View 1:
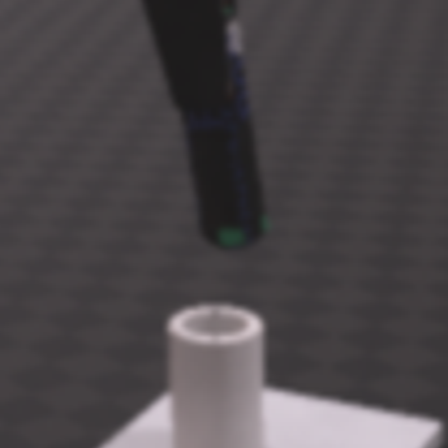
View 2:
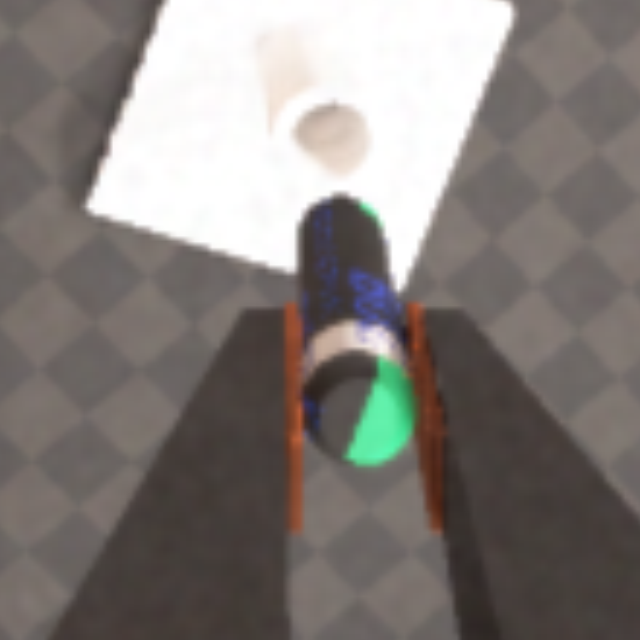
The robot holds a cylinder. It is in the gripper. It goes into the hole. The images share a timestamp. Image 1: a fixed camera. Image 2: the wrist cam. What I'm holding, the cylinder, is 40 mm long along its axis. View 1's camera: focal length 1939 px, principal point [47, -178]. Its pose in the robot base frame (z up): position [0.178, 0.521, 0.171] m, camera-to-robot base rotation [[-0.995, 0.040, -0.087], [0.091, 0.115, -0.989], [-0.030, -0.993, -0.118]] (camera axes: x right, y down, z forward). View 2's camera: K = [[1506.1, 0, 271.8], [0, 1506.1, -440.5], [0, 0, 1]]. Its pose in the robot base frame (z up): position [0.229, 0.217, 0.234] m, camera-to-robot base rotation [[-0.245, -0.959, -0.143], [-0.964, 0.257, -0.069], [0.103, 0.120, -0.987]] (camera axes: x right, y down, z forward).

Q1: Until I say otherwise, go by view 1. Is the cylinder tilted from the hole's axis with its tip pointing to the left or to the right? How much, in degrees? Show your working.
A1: Tip at [235, 240]
20 mm back along its center line: [217, 126]
If it were straight, that would be at [233, 121]
The difference has a component of 15.9 px to the left
At about 6.19 px/mm, that's 15.9 / 6.19 = 2.6 mm
Its back end leans asin(2.6 / 20) = 7° that way, so its tip points to the right
Answer: Right, 7°
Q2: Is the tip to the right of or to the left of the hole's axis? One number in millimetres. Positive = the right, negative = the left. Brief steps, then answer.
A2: Tip at [235, 240], hole at [215, 323]
Gap along the axis ≈ 14.8 mm
Pushed straight in, it lands at [237, 326]
Its miss has a component of 22.0 px to the right
Scale that way ≈ 6.08 px/mm
Offset = 22.0 / 6.08 = 3.6 mm
Answer: +3.6
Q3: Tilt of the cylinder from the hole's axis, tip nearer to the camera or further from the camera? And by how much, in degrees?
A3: Further, 5°
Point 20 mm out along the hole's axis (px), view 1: [213, 206]
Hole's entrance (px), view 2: [330, 142]
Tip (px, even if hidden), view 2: [340, 232]
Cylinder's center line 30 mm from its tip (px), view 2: [353, 365]
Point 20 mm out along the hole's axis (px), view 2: [354, 227]
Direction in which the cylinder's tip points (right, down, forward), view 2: [0.00, 0.00, 1.00]
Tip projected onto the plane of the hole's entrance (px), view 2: [323, 169]
